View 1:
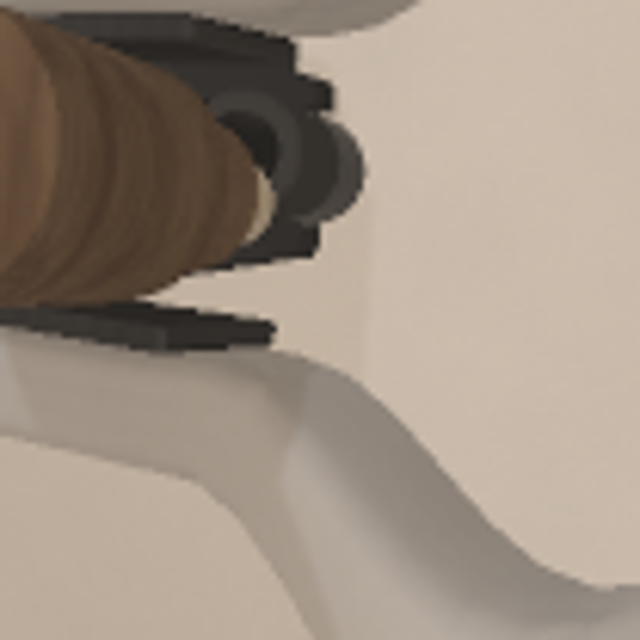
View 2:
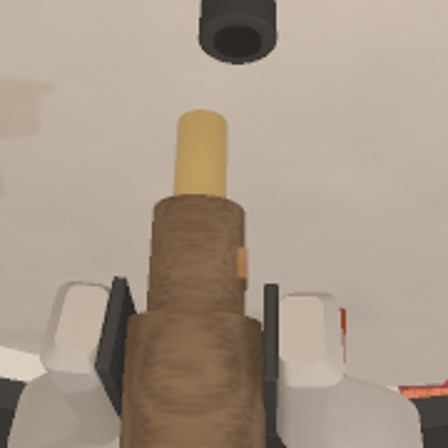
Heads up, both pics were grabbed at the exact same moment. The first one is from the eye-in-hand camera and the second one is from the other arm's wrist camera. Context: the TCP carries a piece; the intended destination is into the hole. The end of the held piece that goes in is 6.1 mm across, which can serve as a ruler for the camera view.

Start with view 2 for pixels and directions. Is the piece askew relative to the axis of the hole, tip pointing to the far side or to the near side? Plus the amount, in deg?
Near side, 2°
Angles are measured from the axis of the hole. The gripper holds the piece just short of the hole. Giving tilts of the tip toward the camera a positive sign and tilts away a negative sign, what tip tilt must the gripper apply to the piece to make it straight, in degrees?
-2°
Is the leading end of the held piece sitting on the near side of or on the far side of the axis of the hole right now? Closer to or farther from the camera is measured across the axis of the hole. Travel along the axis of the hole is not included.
Far side
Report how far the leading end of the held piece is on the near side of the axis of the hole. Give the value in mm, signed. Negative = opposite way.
-3.5
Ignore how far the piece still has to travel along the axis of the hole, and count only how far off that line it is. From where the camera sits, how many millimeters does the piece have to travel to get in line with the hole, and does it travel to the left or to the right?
4.0 mm, to the right
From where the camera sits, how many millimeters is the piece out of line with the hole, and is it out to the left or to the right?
4.0 mm, to the left
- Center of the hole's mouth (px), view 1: [240, 151]
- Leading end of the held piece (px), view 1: [234, 202]
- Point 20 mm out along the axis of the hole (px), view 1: [152, 128]
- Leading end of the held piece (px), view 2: [202, 122]
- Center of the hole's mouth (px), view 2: [237, 42]
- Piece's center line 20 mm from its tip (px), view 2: [196, 278]
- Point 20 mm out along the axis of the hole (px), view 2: [235, 181]
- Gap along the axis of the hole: 10.2 mm
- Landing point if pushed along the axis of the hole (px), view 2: [206, 57]
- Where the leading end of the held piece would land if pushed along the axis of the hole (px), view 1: [272, 208]
